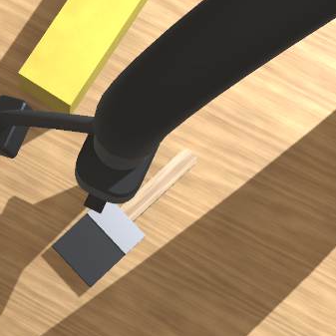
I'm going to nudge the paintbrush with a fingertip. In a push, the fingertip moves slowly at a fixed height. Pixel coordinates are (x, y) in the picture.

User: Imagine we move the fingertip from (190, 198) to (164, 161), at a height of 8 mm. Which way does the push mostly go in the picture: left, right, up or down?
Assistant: up

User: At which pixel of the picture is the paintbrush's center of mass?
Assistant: (119, 221)

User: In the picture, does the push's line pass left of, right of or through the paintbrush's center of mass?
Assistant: Right of it

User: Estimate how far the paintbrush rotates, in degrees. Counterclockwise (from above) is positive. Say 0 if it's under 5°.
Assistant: 16
